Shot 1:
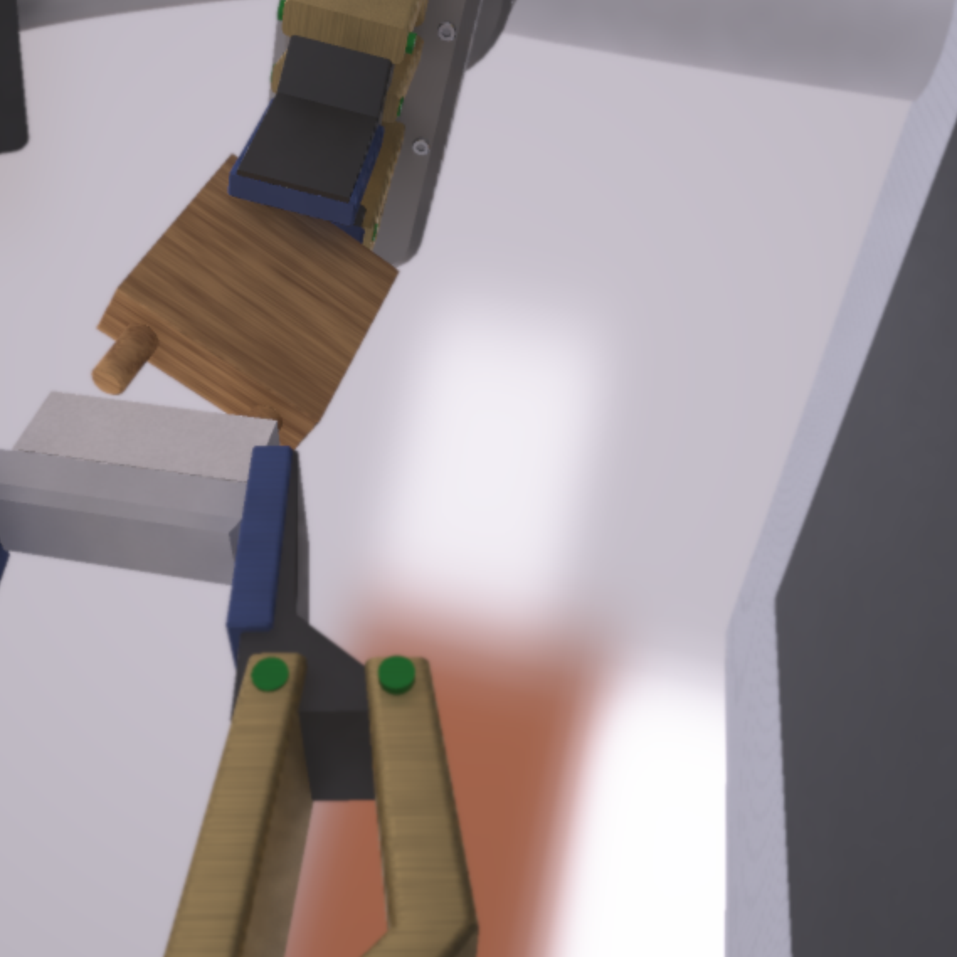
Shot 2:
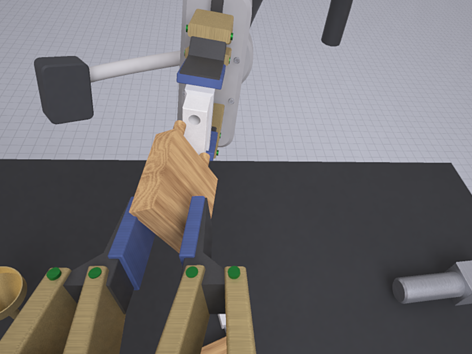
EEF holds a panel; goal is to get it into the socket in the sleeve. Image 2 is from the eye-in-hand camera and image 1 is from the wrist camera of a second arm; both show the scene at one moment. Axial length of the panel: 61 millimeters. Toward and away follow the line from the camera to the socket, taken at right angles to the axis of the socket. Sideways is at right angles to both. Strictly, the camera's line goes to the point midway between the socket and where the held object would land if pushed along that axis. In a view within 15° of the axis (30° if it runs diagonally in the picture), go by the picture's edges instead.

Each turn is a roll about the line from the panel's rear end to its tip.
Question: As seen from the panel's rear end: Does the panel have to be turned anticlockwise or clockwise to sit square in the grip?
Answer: clockwise
